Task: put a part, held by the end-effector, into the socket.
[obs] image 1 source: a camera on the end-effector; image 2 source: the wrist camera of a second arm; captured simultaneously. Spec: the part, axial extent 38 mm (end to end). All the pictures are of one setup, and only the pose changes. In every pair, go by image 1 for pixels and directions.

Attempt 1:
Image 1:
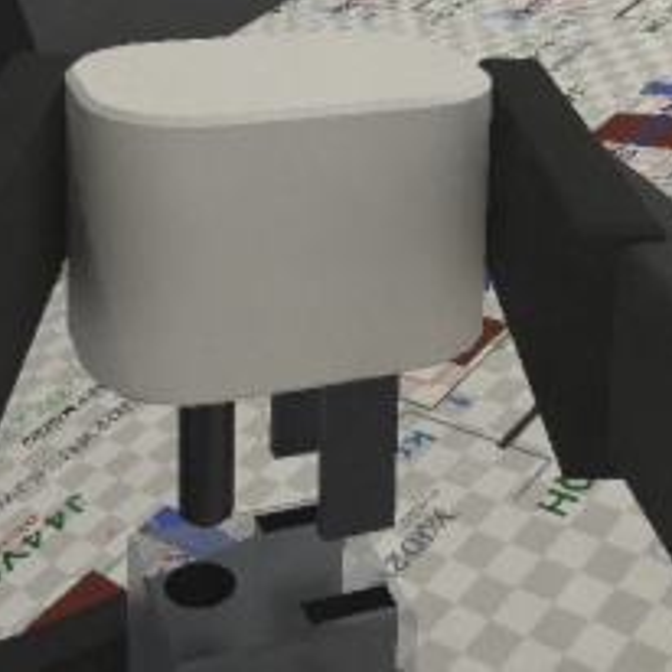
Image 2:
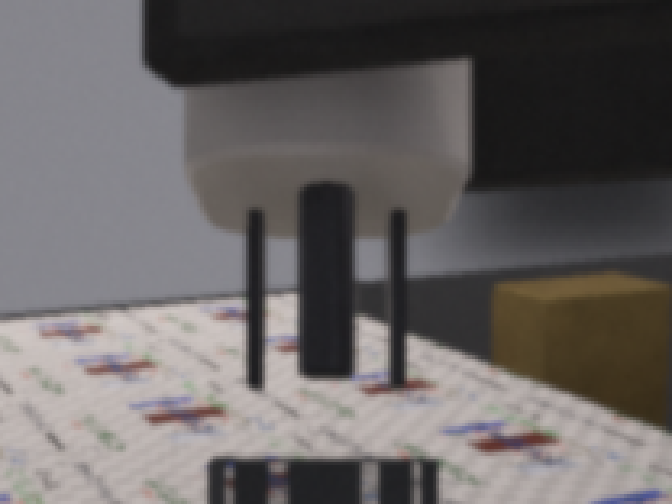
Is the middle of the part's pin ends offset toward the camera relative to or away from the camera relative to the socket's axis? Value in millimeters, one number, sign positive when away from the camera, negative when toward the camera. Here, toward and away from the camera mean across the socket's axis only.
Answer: 0
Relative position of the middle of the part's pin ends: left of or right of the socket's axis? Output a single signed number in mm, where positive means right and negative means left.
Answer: 0
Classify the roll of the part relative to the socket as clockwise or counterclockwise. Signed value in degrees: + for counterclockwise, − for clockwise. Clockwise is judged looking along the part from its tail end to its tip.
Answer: 0

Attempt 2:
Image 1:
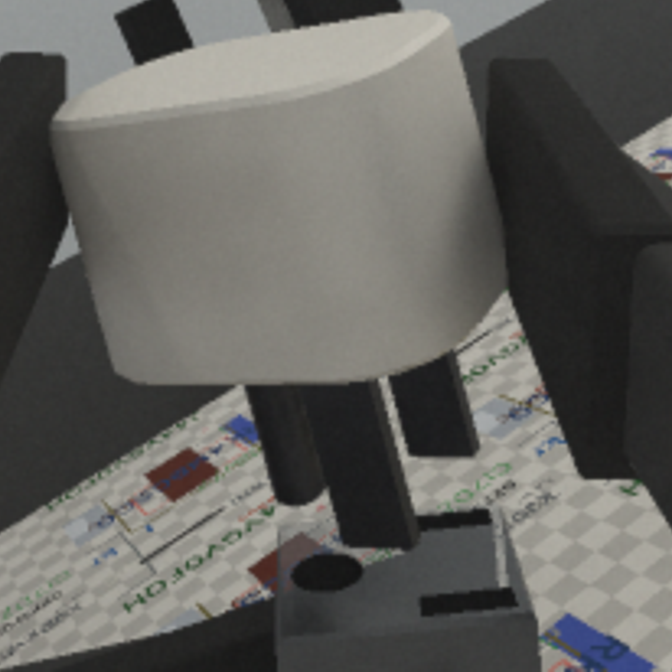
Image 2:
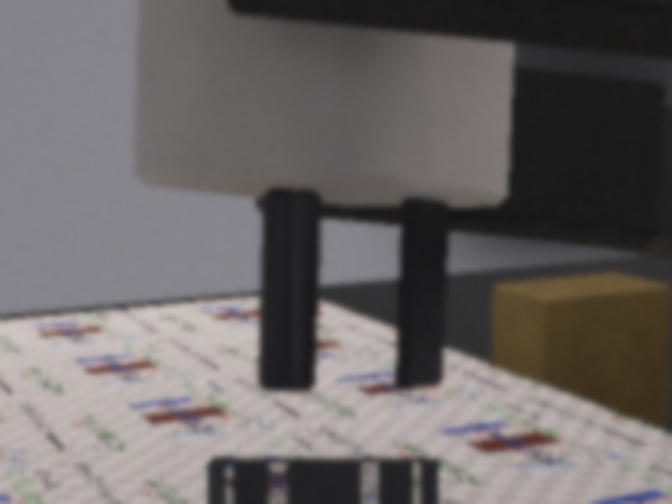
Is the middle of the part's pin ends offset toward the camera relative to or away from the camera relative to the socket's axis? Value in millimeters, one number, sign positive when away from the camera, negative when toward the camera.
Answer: 0
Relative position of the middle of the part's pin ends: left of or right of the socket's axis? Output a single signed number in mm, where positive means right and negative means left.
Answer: -2
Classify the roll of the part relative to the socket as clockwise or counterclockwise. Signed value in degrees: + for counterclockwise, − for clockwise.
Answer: -30

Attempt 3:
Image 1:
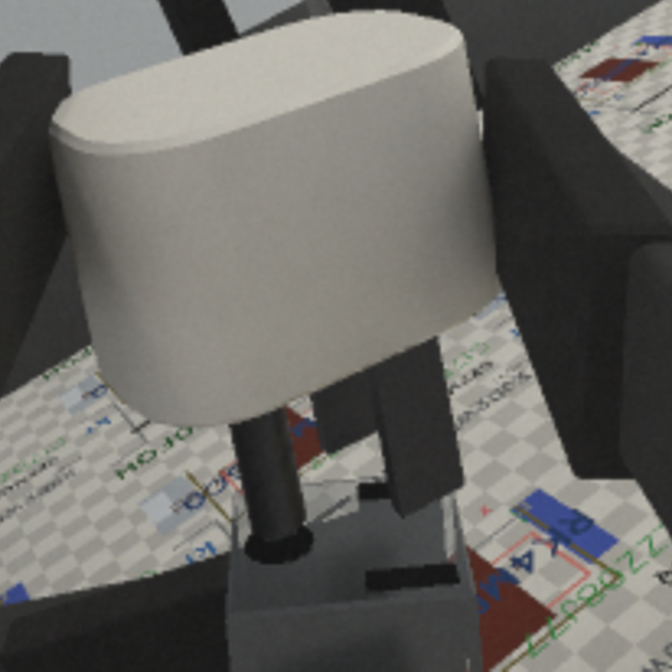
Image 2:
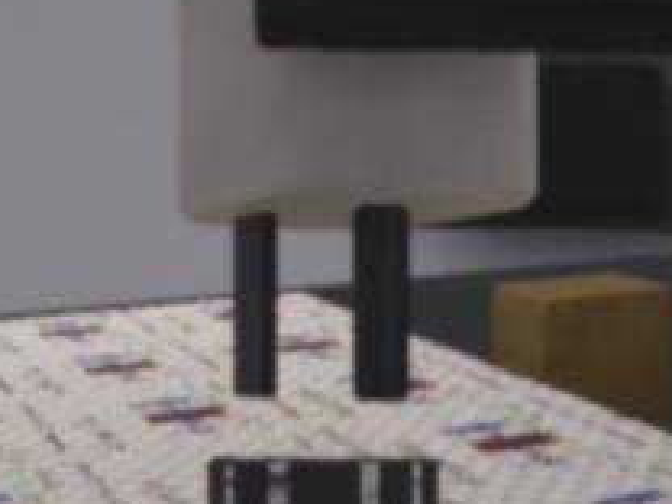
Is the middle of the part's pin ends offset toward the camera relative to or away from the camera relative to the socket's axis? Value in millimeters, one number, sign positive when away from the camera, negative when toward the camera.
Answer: -2
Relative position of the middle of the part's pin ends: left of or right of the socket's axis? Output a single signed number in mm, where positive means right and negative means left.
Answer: 0
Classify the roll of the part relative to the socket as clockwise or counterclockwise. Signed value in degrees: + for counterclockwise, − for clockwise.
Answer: 27
